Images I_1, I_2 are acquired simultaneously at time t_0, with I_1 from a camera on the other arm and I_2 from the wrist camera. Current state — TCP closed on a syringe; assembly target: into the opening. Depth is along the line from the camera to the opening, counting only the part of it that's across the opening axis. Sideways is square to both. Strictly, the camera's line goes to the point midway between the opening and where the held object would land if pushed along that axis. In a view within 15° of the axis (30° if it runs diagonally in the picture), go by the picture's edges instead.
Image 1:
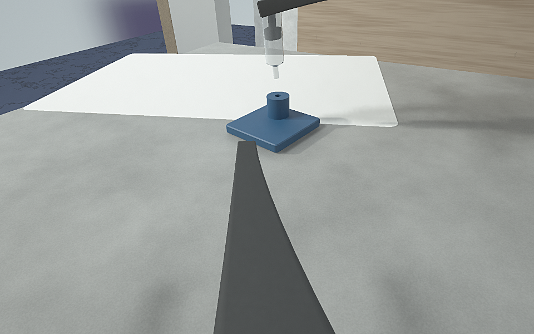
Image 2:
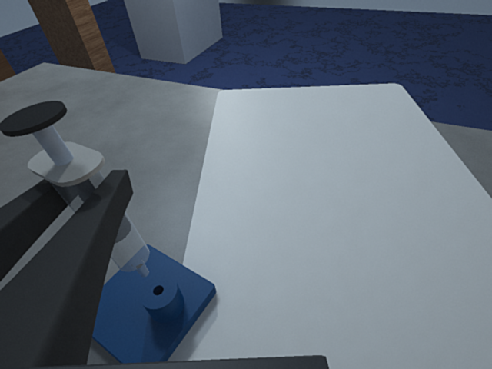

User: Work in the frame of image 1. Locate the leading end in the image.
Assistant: (276, 78)
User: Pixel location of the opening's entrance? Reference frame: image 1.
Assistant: (277, 95)
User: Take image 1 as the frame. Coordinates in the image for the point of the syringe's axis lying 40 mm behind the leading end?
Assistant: (272, 22)
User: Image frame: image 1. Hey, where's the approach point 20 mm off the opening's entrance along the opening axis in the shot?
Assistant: (277, 70)
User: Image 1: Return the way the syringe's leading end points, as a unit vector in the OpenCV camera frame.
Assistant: [0.09, 0.78, 0.62]
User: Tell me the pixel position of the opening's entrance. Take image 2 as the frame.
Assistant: (158, 290)
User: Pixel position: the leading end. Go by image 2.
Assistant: (144, 273)
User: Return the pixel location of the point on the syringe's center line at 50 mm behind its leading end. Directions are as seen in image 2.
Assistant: (87, 193)
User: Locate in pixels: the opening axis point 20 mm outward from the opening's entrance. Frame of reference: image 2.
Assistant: (145, 269)
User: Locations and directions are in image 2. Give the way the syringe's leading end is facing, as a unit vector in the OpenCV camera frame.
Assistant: [0.14, 0.73, 0.67]
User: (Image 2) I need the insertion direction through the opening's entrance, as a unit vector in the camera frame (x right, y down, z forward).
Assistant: [0.05, 0.71, 0.70]
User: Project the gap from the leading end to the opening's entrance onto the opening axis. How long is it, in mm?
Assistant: 14.9 mm
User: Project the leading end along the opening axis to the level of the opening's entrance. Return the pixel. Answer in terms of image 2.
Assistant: (154, 288)
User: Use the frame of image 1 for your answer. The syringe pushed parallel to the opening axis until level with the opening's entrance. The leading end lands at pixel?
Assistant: (276, 96)
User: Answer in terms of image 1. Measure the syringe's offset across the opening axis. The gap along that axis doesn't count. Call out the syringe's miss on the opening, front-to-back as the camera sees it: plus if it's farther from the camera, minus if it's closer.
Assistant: -2.0 mm
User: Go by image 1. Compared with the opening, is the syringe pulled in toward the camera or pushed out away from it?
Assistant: Pulled in
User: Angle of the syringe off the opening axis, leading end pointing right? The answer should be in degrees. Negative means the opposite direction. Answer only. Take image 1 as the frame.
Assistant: +3
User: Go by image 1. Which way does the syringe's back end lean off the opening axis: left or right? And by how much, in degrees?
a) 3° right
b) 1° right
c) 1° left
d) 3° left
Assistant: d
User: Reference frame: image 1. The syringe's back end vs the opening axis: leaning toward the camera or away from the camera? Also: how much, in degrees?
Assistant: toward, 5°
